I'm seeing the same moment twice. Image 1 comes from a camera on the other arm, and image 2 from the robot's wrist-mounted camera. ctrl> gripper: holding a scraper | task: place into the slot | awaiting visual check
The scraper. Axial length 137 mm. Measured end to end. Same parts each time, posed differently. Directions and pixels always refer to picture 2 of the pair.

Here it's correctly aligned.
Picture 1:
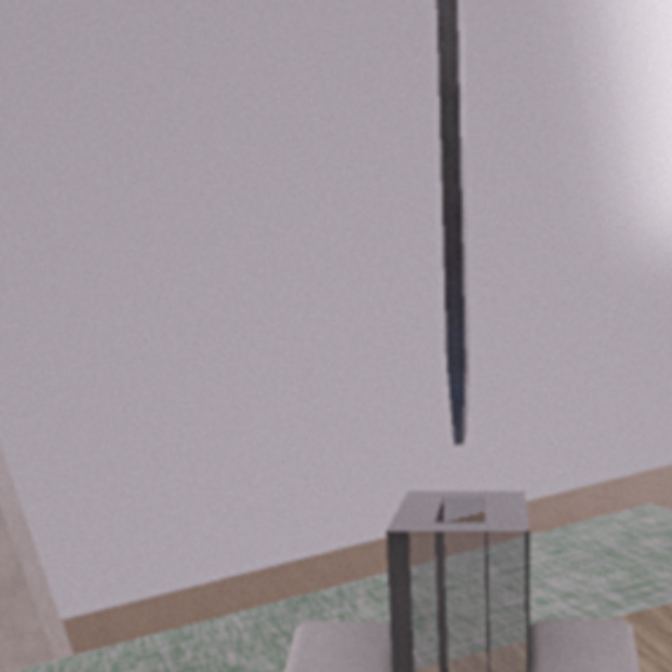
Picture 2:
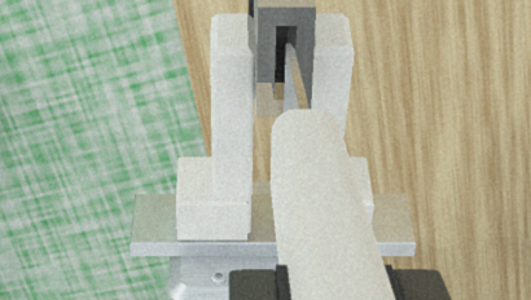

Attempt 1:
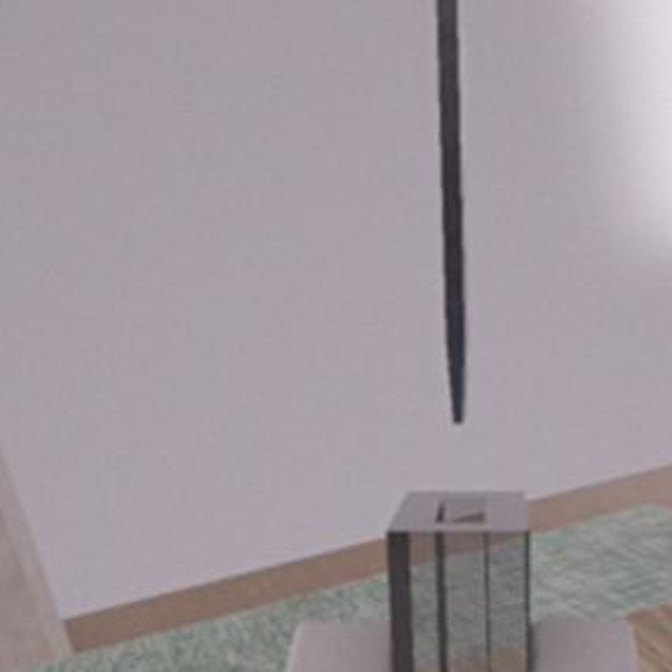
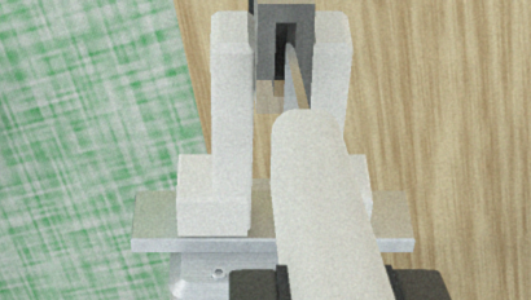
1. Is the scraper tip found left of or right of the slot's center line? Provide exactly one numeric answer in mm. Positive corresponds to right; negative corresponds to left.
0
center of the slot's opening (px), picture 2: (284, 60)
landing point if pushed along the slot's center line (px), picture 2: (284, 61)
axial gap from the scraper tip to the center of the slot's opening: 10 mm

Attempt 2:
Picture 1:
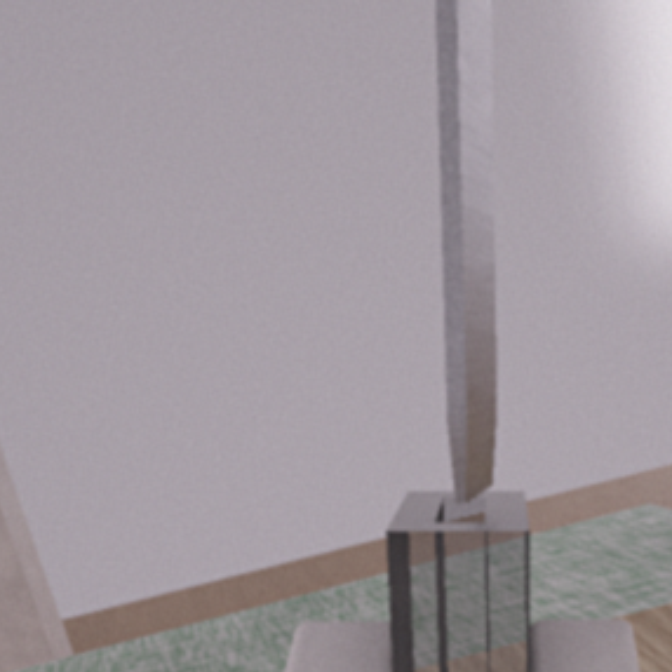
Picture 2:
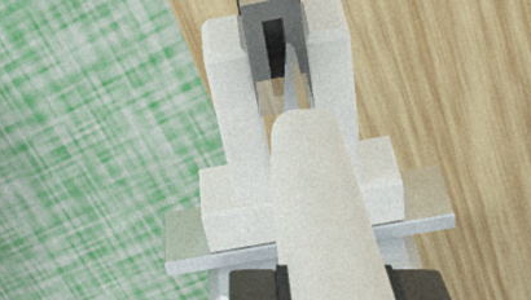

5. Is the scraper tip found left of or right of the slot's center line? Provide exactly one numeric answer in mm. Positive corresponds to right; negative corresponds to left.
1
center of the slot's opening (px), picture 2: (278, 58)
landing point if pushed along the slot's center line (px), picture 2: (286, 70)
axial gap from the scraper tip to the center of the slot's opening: 2 mm

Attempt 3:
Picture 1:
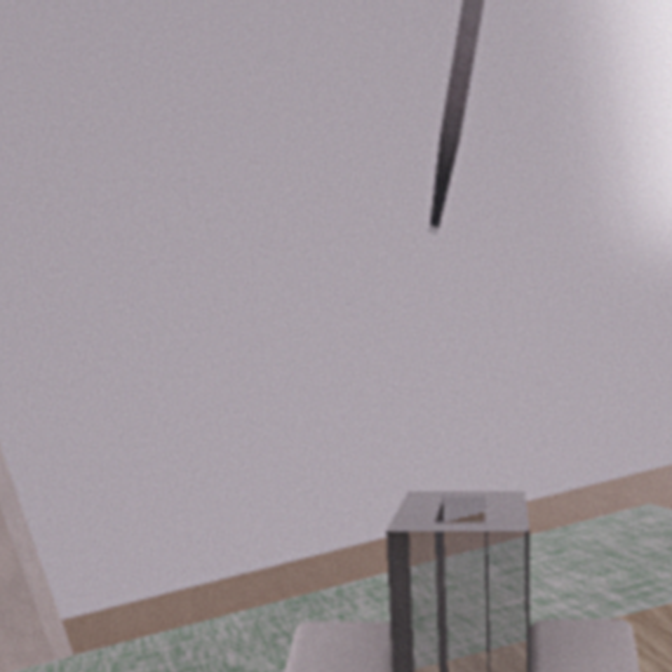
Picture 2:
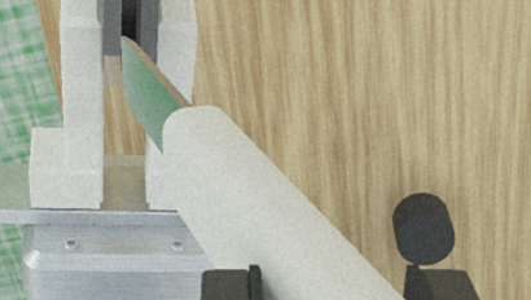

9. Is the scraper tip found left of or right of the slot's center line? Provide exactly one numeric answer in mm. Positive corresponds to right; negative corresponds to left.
-2
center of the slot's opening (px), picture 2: (130, 35)
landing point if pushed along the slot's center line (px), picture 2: (122, 35)
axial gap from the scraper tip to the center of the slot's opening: 28 mm

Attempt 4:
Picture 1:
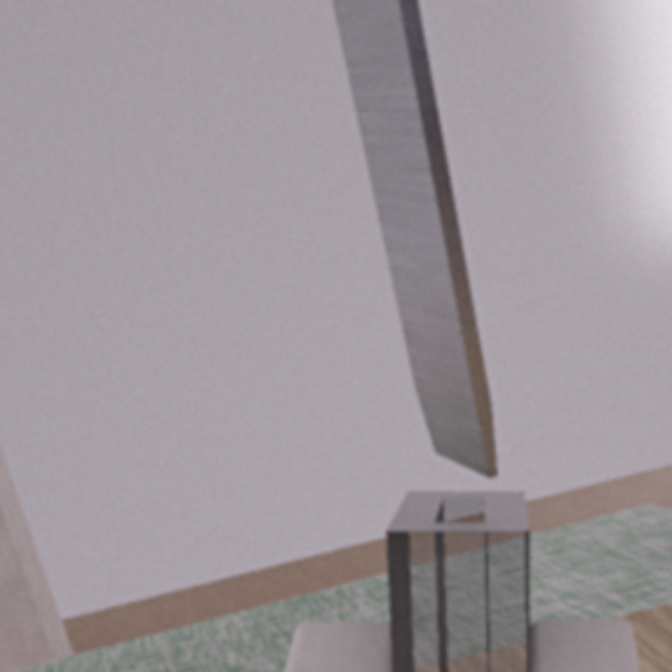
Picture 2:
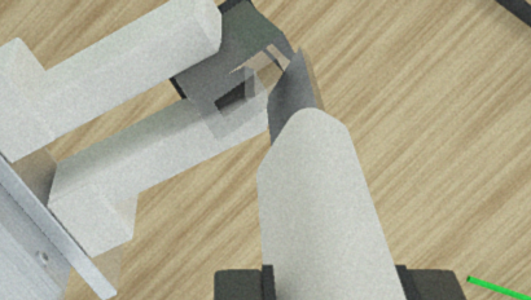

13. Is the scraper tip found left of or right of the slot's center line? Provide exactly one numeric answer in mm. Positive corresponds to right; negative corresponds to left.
8
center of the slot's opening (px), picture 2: (249, 88)
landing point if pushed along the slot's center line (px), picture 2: (280, 67)
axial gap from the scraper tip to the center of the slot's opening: 4 mm
